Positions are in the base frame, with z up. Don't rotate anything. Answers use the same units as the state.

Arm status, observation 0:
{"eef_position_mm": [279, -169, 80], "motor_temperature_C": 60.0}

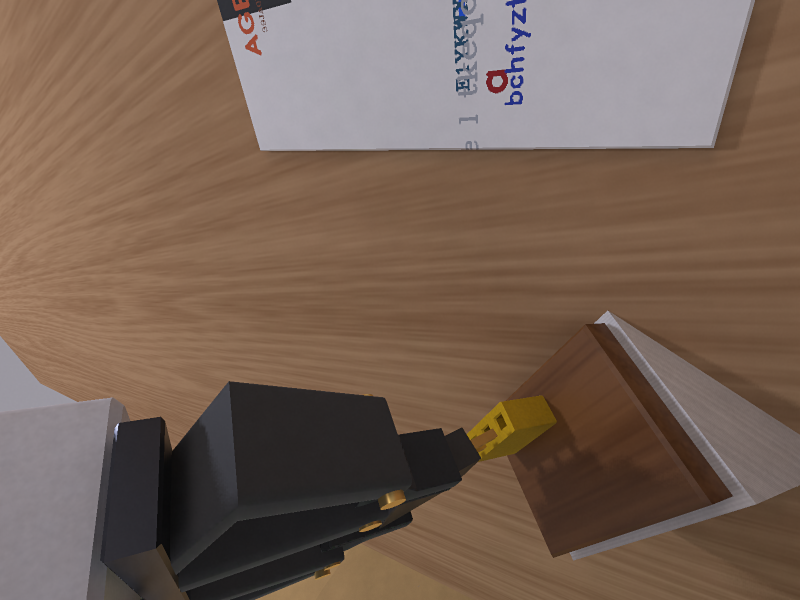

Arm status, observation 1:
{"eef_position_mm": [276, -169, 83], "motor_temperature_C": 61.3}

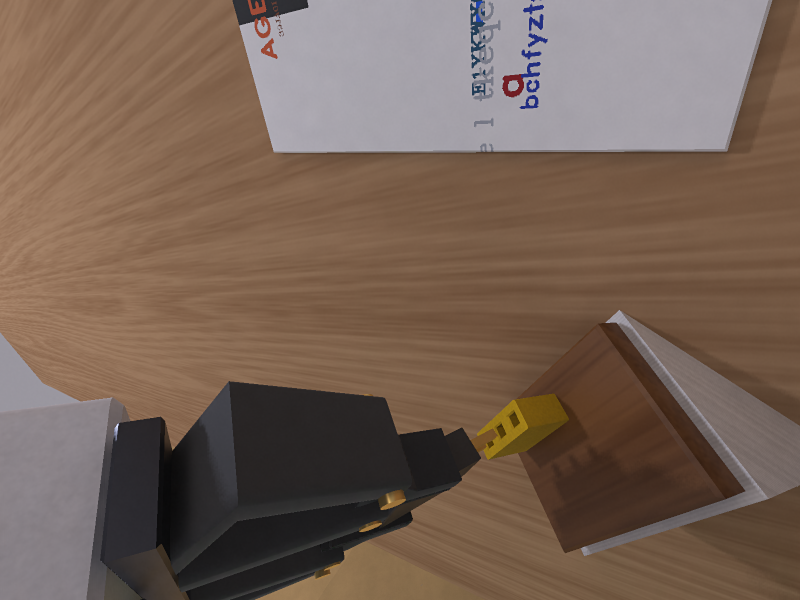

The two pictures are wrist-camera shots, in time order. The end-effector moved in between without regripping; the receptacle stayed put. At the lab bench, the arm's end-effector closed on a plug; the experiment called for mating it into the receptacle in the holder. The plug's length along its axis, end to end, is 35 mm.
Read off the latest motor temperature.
61.3 C
